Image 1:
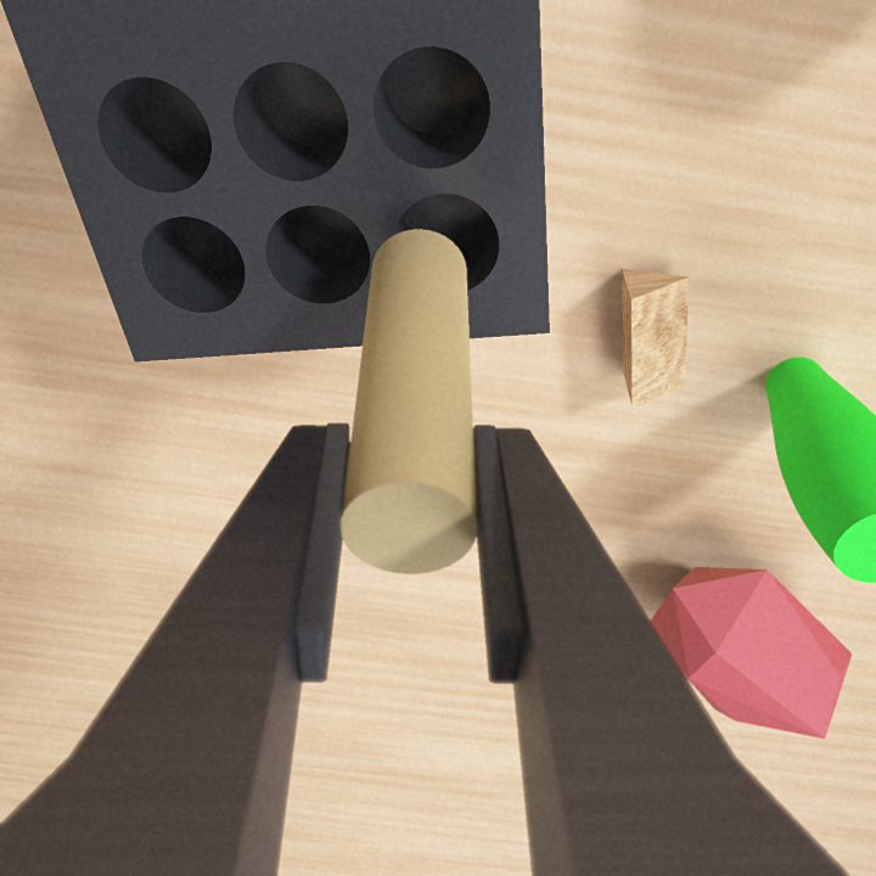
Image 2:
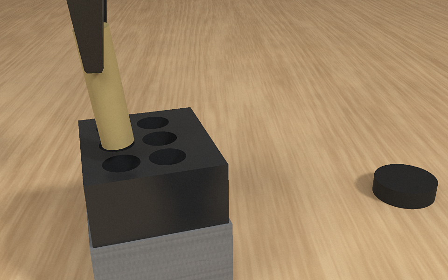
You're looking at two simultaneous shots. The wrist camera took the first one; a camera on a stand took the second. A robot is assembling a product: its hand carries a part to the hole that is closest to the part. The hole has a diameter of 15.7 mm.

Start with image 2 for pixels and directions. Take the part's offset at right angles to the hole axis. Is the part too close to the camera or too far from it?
Too far

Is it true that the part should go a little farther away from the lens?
No

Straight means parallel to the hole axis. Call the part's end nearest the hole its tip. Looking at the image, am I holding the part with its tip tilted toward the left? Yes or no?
No

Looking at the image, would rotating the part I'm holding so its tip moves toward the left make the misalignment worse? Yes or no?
No

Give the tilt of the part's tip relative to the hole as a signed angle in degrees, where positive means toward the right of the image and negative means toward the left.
+6°

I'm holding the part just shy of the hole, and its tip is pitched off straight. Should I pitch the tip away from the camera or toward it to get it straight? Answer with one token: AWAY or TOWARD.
TOWARD
